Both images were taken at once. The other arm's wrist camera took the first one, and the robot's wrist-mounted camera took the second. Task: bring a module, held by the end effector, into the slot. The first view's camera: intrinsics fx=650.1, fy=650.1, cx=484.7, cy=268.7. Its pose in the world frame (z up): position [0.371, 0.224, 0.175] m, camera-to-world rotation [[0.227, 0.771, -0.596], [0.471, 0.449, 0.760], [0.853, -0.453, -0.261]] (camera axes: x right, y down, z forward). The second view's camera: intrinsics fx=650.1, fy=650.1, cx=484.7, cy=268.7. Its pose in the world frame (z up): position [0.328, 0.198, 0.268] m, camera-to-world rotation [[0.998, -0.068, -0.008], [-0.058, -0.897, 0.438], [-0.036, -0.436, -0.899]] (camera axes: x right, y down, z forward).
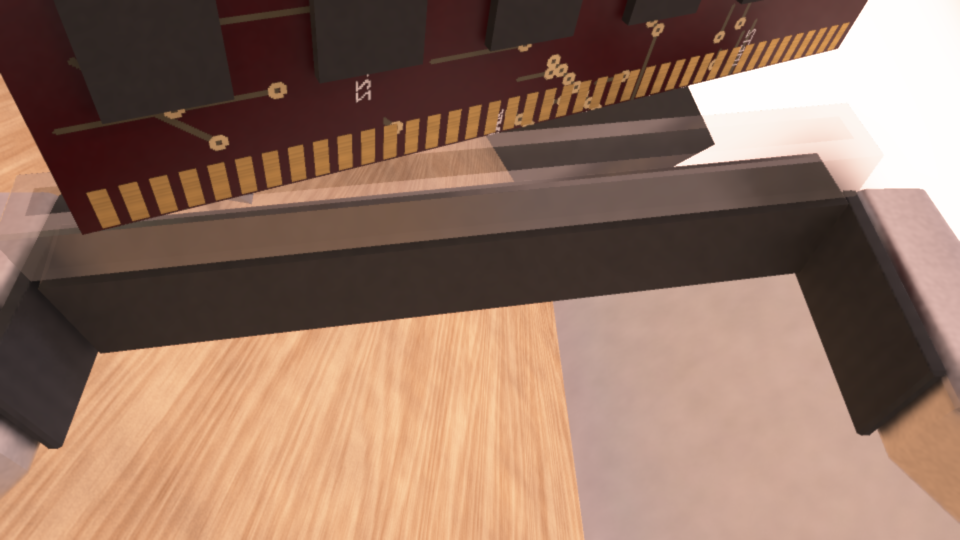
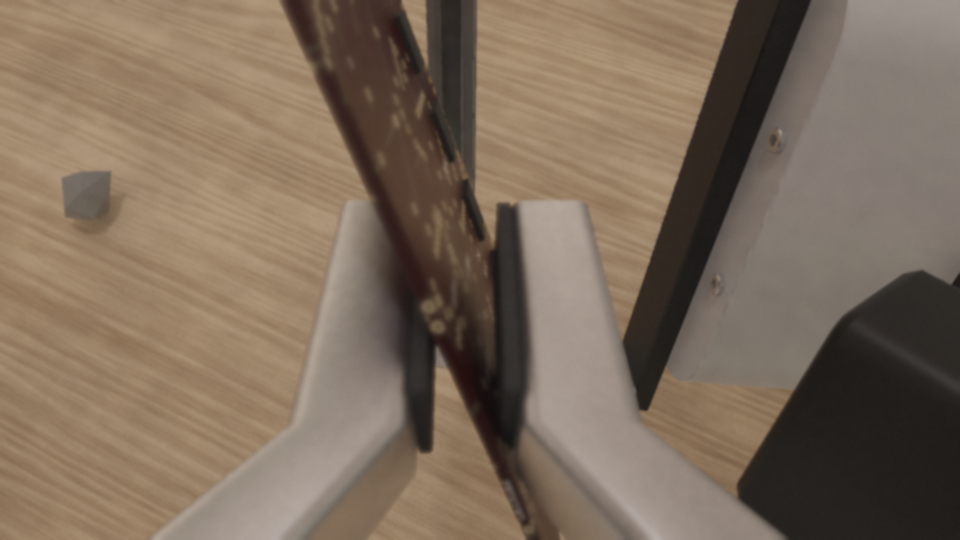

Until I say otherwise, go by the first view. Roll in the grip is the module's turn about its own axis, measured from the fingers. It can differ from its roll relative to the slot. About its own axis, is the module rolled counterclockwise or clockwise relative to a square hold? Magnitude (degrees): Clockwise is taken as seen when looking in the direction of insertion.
Counterclockwise, 19.8°
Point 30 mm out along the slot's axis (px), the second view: (459, 269)
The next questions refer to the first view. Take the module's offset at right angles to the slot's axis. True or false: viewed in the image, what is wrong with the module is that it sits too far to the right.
True
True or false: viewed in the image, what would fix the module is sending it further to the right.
False
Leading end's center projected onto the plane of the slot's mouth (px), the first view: (548, 155)
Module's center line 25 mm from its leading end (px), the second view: (452, 204)
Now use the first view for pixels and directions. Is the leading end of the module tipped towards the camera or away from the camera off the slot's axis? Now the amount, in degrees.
Towards, 4.2°
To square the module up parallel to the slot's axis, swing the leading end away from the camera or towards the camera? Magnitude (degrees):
Away, 4.2°
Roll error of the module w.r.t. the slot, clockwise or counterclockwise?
Counterclockwise
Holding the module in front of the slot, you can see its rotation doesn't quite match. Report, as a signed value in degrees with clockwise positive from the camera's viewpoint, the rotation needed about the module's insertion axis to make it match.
+19.8 degrees
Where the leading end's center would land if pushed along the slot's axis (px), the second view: (453, 141)
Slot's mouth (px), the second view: (453, 184)
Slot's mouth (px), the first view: (465, 162)
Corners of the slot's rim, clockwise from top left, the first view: (34, 188), (838, 116), (853, 138), (25, 216)
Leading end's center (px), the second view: (454, 154)
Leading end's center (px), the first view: (553, 114)
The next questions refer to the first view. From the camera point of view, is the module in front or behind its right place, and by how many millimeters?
Behind, 1.7 mm
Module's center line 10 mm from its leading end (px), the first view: (578, 21)
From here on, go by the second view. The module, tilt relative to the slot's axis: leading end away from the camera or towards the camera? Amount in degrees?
Away, 7.2°
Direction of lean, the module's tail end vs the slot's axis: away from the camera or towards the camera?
Towards
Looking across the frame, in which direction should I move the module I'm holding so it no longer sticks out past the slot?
To the left.
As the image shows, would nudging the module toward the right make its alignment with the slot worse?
Yes
